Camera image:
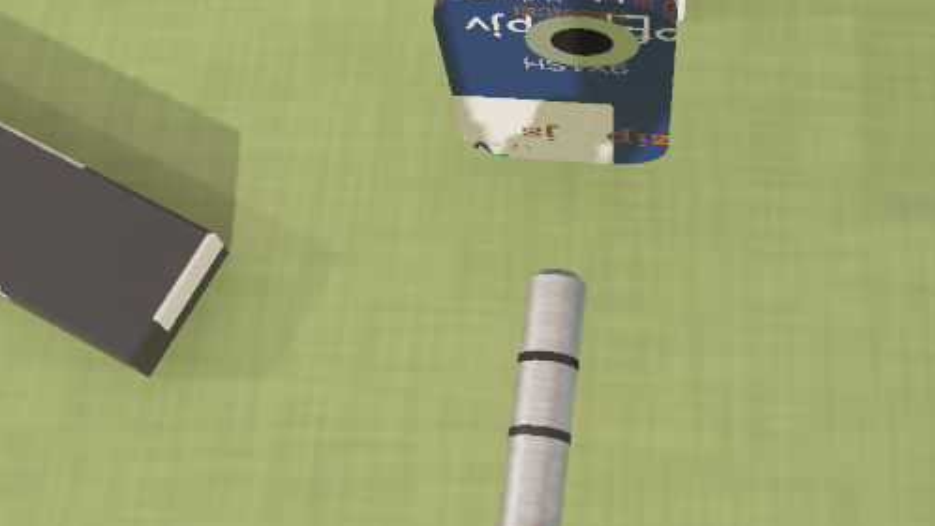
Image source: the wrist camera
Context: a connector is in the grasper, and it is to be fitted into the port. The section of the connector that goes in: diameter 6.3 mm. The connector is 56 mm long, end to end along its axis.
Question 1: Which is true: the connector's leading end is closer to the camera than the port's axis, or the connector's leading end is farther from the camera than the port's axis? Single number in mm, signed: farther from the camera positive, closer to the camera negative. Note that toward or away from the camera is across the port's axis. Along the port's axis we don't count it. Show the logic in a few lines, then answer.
Tip at (558, 275), port at (581, 41)
Gap along the axis ≈ 24.5 mm
Pushed straight in, it lands at (576, 65)
Its miss has a component of 23.6 px farther from the camera
Scale that way ≈ 3.83 px/mm
Offset = 23.6 / 3.83 = 6.2 mm
Answer: 6.2
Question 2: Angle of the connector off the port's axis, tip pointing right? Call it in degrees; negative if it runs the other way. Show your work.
Tip at (558, 275)
20 mm back along its center line: (535, 468)
If it were straight, that would be at (542, 469)
The difference has a component of 6.6 px left
At about 10.03 px/mm, that's 6.6 / 10.03 = 0.7 mm
Its back end leans asin(0.7 / 20) = 2° that way, so its tip points right
Answer: 2
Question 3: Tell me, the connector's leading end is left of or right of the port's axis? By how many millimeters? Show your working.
Tip at (558, 275), port at (581, 41)
Gap along the axis ≈ 24.5 mm
Pushed straight in, it lands at (576, 65)
Its miss has a component of 3.5 px left
Scale that way ≈ 9.0 px/mm
Offset = 3.5 / 9.0 = 0.4 mm
Answer: 0.4 mm left
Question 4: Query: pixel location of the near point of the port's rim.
(583, 28)
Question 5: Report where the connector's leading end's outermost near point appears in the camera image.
(559, 268)
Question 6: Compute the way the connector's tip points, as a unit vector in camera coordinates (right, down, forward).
[0.11, -0.89, 0.45]
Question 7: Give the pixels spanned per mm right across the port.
9.2
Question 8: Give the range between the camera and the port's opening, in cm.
16.1 cm
